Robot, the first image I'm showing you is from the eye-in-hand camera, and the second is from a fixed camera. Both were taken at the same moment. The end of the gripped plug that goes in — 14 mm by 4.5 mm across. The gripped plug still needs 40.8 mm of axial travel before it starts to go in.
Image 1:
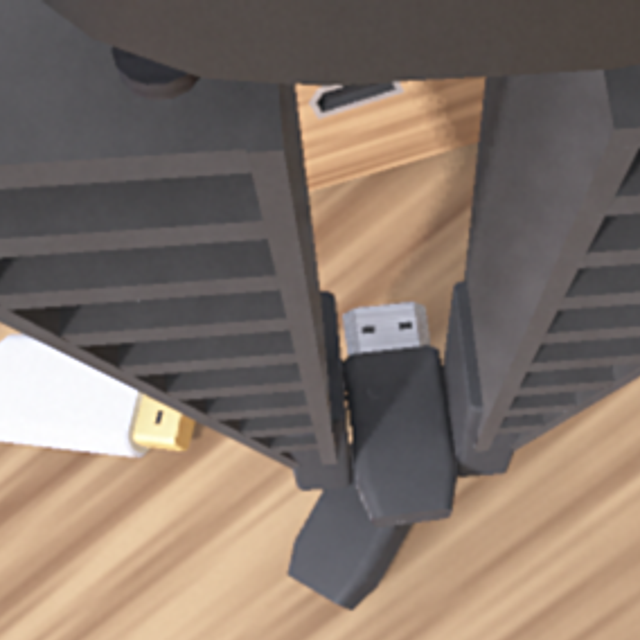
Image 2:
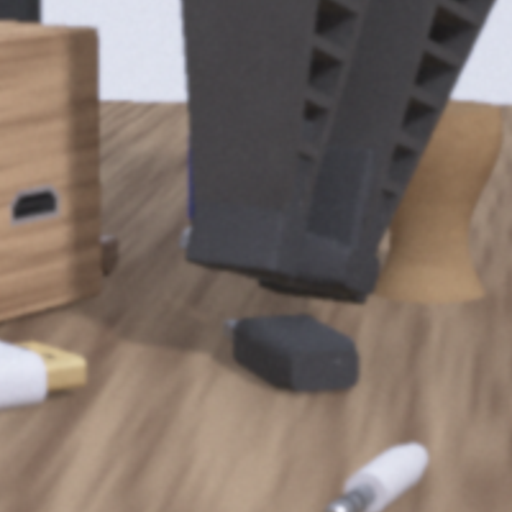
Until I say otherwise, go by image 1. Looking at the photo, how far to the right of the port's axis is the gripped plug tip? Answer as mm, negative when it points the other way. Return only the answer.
1.3

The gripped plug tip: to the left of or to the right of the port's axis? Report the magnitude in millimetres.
right, 1.3 mm

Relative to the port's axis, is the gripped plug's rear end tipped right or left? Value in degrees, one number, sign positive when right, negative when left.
2

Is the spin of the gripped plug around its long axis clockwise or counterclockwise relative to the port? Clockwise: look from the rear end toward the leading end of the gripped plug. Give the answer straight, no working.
clockwise

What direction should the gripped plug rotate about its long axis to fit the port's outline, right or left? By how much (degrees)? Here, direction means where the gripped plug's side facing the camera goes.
left, 20°

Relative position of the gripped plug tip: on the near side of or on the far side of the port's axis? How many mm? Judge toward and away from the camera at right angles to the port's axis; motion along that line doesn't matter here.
far side, 3.7 mm

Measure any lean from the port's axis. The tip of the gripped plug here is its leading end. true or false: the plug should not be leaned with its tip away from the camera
false

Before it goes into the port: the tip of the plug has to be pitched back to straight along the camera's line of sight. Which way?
Away from the lens

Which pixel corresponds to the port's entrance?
(353, 92)

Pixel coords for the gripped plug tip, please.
(383, 310)

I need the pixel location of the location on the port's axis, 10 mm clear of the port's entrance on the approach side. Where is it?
(358, 141)

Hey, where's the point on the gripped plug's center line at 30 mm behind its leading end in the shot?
(407, 479)

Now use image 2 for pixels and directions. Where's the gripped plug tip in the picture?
(198, 242)

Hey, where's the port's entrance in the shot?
(34, 204)

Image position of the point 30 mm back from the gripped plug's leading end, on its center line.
(332, 266)

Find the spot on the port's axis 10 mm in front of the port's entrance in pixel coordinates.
(73, 208)

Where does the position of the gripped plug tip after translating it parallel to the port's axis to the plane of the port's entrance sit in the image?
(35, 222)

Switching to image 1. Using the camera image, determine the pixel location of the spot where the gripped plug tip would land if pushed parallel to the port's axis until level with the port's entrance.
(362, 106)

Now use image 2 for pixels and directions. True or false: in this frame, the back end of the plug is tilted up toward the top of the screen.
False

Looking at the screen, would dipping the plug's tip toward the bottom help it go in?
Yes
